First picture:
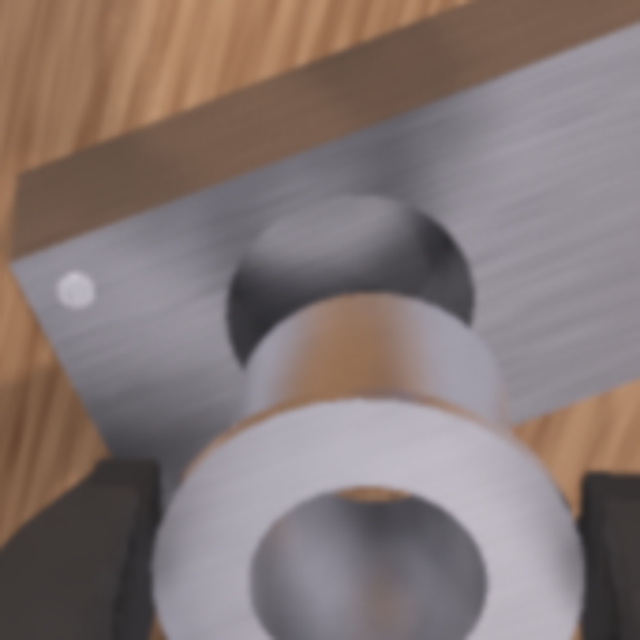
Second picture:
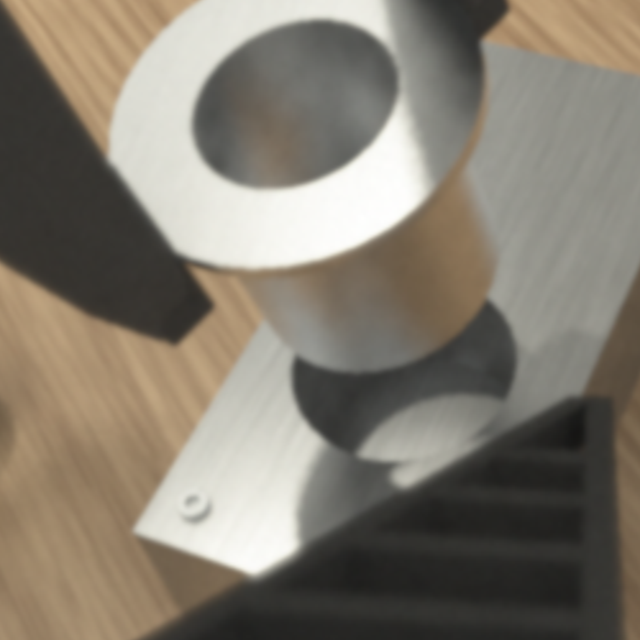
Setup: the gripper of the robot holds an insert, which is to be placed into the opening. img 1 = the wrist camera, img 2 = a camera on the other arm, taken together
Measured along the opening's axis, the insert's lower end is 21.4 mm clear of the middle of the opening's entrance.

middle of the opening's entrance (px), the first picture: x=351, y=311
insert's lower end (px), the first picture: x=372, y=415
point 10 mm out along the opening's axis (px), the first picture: x=363, y=354
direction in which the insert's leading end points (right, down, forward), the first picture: [0.01, -0.49, 0.87]
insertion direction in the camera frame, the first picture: [-0.15, -0.51, 0.85]
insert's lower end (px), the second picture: x=378, y=263
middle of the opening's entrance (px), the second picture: x=403, y=363
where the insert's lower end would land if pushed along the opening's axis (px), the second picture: x=405, y=369
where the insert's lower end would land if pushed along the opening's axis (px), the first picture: x=346, y=317

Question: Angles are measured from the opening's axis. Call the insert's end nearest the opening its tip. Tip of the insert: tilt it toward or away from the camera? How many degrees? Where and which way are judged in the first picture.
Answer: Toward, 3°

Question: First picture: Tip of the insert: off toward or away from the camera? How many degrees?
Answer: Away, 3°

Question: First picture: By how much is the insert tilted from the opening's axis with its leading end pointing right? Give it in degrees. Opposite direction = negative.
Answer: +9

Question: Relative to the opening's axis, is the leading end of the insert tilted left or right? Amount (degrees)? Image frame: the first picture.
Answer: right, 9°

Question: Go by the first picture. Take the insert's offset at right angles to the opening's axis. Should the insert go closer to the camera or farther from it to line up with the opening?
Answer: Closer

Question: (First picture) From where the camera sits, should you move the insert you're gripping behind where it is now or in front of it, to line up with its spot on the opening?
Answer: In front
